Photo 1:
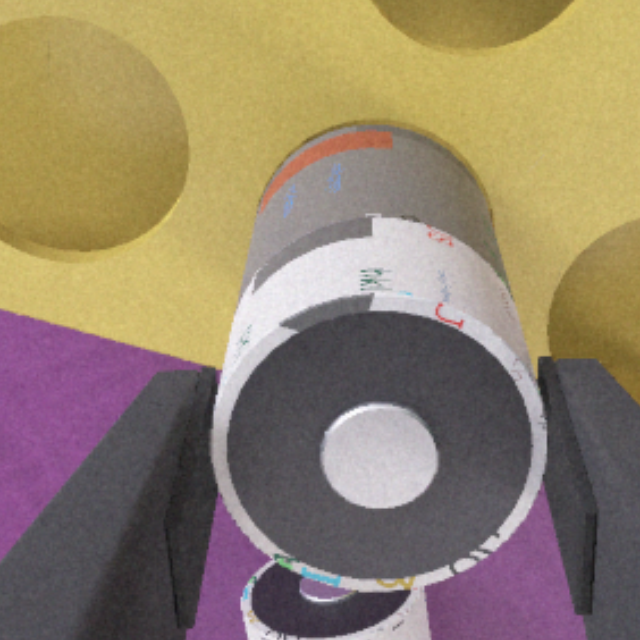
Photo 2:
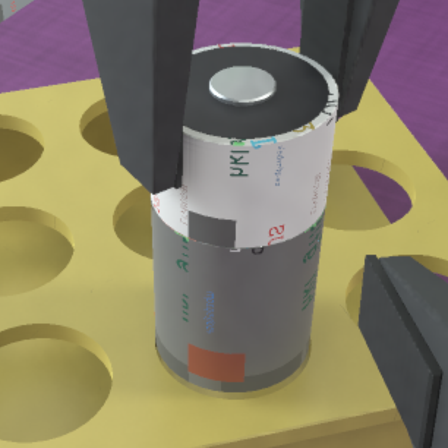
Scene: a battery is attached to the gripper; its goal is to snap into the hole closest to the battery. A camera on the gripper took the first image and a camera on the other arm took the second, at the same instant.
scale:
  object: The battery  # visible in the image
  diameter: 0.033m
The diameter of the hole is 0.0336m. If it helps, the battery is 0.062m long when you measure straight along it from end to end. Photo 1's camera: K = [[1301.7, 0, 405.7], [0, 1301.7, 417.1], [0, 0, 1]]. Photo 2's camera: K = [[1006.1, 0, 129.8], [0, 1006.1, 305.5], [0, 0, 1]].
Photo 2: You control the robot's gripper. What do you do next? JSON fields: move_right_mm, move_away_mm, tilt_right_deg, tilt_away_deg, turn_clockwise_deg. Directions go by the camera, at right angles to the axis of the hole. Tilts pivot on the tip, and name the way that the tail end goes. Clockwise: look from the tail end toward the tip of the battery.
{"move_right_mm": 0.2, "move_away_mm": 0.1, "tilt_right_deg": 0, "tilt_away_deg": 0, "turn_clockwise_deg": 0}
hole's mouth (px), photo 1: [375, 238]
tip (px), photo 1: [373, 241]
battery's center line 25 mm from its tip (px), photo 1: [375, 310]
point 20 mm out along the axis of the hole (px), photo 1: [376, 291]
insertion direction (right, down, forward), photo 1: [-0.03, -0.46, 0.89]
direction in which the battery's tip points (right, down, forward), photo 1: [-0.03, -0.46, 0.89]
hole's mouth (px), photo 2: [232, 340]
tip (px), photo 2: [232, 336]
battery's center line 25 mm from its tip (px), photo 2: [235, 247]
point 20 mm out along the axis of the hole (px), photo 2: [235, 271]
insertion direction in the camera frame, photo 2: [0.04, 0.72, 0.69]
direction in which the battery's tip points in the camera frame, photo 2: [0.04, 0.72, 0.69]
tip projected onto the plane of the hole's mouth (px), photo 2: [231, 341]
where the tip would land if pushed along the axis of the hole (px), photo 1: [373, 238]
